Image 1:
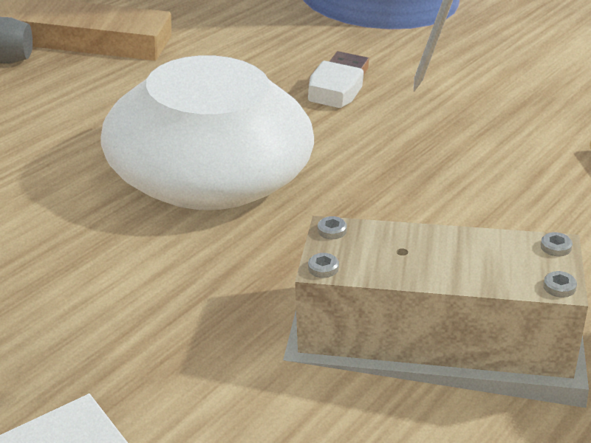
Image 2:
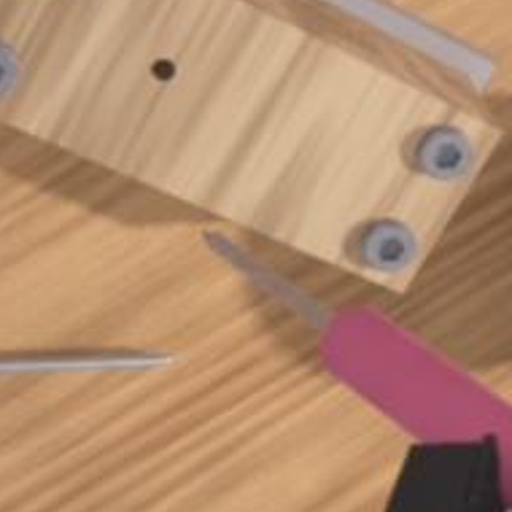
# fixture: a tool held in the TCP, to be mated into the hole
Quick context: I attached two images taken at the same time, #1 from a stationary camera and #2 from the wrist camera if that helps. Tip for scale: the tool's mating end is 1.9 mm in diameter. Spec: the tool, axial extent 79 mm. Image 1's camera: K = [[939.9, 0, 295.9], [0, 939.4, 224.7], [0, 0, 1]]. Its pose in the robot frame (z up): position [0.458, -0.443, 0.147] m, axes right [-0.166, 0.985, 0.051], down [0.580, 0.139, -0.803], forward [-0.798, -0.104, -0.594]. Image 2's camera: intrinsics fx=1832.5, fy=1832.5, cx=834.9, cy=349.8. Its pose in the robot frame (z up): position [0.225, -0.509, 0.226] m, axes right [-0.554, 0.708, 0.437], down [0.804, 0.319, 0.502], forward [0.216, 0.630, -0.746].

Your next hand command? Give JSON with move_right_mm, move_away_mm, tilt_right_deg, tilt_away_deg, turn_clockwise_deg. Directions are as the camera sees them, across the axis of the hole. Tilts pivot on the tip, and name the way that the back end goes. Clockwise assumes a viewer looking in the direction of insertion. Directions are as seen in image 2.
{"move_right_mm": 0.0, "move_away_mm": -1.5, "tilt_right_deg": -21, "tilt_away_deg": -1, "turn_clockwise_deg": 0}
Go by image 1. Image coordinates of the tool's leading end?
(413, 91)
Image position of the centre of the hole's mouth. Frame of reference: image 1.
(402, 252)
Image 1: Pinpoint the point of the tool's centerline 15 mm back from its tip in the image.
(440, 19)
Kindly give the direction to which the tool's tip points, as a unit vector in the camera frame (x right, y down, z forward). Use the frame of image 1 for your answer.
[-0.29, 0.86, 0.42]
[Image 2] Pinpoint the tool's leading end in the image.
(202, 231)
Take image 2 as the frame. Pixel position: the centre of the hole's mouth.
(163, 70)
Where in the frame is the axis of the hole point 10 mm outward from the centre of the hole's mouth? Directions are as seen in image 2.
(171, 101)
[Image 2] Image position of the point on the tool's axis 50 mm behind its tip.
(488, 439)
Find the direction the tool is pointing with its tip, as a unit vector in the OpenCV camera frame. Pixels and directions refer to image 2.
[-0.68, -0.38, 0.63]
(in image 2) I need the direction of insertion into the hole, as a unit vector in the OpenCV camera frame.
[-0.38, -0.47, 0.80]
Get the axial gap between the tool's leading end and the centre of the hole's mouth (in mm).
41.2 mm
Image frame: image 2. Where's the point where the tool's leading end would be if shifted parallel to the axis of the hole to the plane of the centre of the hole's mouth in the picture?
(166, 82)
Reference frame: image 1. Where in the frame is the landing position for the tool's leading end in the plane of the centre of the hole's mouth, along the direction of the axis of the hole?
(406, 255)
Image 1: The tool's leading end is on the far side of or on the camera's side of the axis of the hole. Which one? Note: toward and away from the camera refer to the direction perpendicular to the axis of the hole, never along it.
Camera's side
